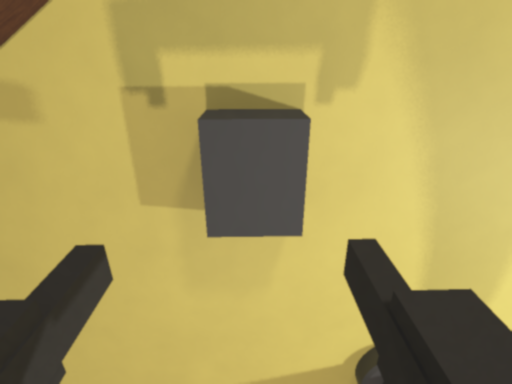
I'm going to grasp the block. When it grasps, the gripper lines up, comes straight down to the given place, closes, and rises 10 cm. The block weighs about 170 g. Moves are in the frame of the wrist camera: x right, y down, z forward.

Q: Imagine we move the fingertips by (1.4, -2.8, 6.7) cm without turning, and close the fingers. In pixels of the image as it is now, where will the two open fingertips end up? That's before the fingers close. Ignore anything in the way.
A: (187, 188) and (333, 185)

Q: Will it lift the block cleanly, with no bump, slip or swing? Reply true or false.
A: false

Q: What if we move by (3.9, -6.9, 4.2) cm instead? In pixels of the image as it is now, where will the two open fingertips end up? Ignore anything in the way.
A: (224, 110) and (394, 107)

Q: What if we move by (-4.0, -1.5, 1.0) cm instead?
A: (27, 218) and (243, 214)

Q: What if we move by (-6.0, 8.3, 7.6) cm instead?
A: (76, 362) and (216, 358)

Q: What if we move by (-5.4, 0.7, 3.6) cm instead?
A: (39, 257) and (217, 253)

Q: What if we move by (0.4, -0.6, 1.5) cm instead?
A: (136, 239) and (342, 235)

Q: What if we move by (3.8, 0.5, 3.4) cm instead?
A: (220, 255) and (400, 251)

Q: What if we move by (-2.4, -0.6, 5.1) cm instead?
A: (113, 227) and (275, 224)

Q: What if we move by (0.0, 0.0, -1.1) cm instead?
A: (95, 267) and (353, 261)
